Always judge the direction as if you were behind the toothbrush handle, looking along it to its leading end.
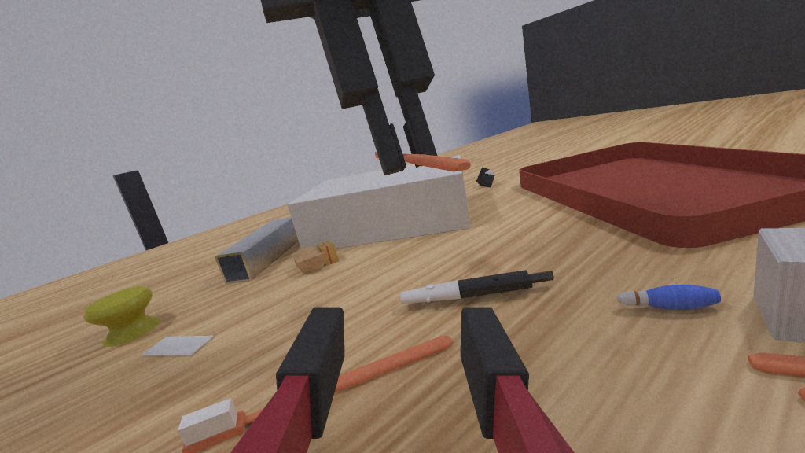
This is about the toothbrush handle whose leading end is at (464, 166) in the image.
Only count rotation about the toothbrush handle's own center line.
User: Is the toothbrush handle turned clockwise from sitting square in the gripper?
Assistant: No

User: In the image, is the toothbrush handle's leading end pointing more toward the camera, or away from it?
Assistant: Toward

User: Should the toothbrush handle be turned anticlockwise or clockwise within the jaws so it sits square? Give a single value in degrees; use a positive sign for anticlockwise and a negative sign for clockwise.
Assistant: -6
